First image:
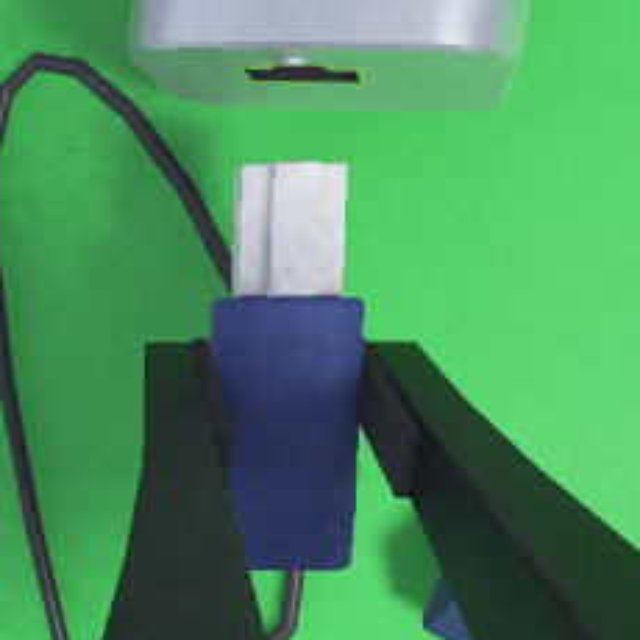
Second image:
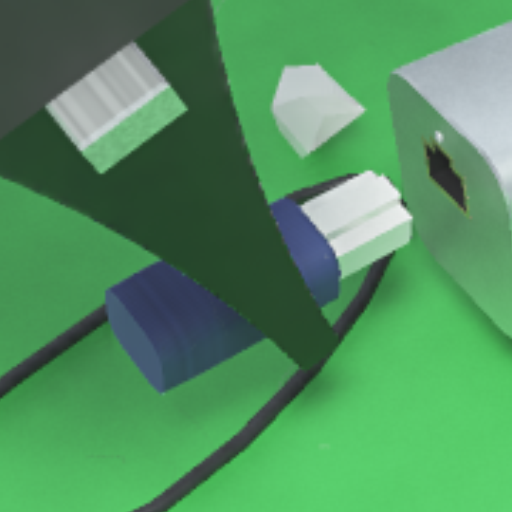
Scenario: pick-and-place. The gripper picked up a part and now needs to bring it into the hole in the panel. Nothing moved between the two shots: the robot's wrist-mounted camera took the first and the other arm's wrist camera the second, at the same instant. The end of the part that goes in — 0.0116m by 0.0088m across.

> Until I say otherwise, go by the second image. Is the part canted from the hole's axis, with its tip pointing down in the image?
No
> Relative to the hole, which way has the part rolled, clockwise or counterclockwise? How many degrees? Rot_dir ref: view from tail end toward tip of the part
Clockwise, 16°
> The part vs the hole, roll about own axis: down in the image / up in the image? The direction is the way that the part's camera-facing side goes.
Down
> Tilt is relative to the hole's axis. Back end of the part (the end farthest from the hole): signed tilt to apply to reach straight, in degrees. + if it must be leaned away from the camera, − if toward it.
5°
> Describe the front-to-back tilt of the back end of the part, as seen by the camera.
Leaning toward the camera
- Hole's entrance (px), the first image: (302, 75)
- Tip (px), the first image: (289, 167)
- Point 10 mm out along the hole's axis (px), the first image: (290, 165)
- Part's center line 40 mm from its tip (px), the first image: (278, 505)
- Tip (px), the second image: (391, 205)
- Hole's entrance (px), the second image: (445, 177)
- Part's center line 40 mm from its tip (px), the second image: (172, 321)
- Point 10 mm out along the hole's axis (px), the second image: (392, 202)
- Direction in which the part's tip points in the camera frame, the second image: [0.75, -0.42, 0.52]
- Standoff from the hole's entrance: 10.2 mm
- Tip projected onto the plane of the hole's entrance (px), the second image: (445, 180)
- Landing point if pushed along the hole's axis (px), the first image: (301, 76)
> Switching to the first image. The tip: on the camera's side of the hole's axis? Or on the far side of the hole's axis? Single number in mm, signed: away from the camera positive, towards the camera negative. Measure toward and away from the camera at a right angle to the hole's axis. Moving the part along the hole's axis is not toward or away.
0.7
